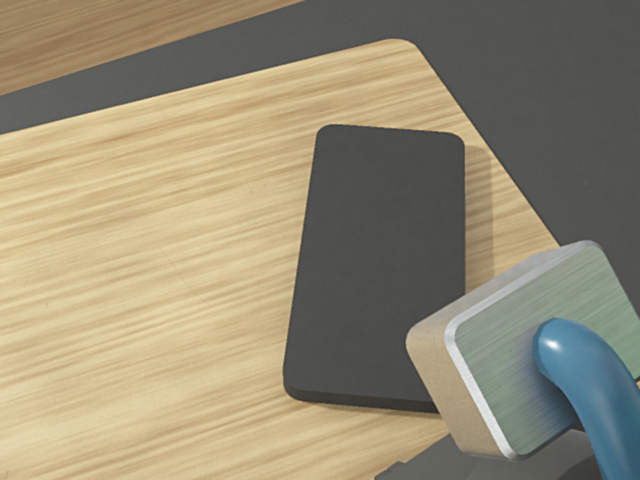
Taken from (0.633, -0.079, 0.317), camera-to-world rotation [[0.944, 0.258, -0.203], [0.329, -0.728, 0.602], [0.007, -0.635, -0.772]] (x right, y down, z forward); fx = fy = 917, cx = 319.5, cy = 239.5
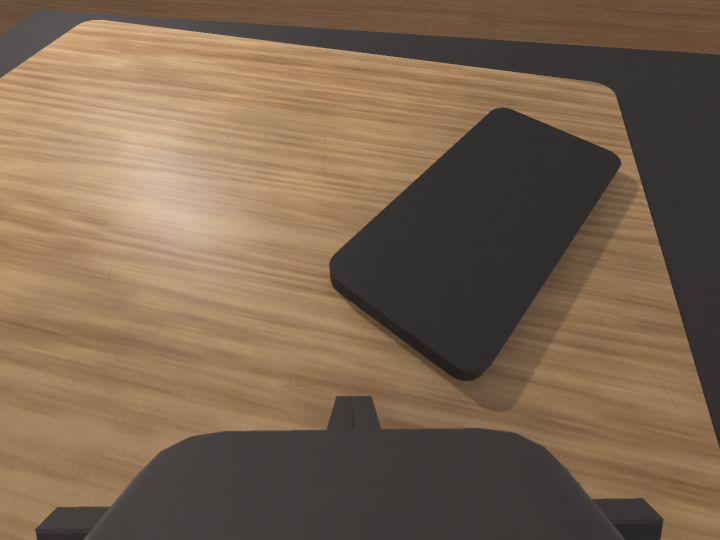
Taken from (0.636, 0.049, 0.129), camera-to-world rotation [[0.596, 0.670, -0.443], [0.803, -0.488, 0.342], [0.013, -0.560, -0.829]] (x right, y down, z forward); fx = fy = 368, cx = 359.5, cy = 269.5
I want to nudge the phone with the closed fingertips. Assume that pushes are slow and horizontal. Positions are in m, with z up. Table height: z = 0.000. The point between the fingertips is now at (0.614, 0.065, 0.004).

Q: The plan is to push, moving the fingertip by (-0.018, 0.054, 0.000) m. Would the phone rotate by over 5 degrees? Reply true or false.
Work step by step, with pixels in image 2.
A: The push goes from (353, 414) to (438, 290).
In image 2, it goes mostly up.
The center of mass is at (488, 212).
The push's line passes through the center of mass.
Pushing up, through the center of mass, slides it with almost no turn.
Answer: false
